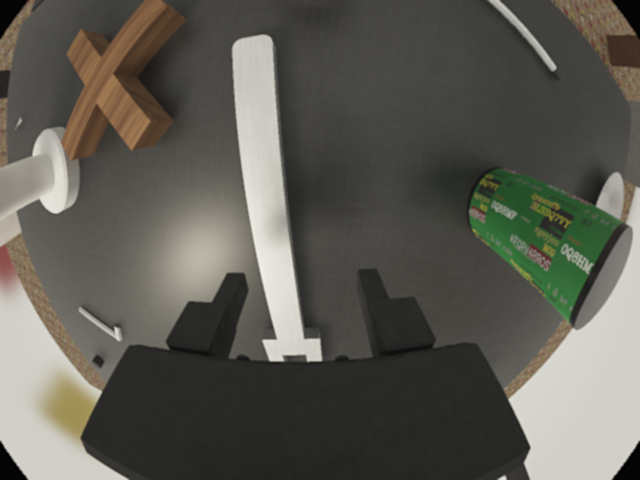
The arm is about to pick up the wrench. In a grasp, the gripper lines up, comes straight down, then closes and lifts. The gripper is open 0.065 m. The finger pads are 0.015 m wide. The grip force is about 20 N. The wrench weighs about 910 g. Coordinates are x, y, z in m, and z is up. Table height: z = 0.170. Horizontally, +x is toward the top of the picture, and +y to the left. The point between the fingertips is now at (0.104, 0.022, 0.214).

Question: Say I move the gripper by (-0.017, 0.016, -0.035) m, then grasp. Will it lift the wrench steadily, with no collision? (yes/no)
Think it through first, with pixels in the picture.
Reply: Open fingertips: (241, 272) and (325, 270)
Their height above the table: 0.010 m
Way in: clear.
The fingers overlap it by 0.005 m from their tips.
Width at the pads: 0.024 m
Once gripped, the pads press on it head-on.
Weight: about 910 g
Center of mass: (278, 266), 0.003 m horizontally from the middle of where it's gripped
The pads can hold that.
Answer: yes

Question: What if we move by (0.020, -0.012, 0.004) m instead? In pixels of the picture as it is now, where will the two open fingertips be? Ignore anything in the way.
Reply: (262, 256) and (382, 252)
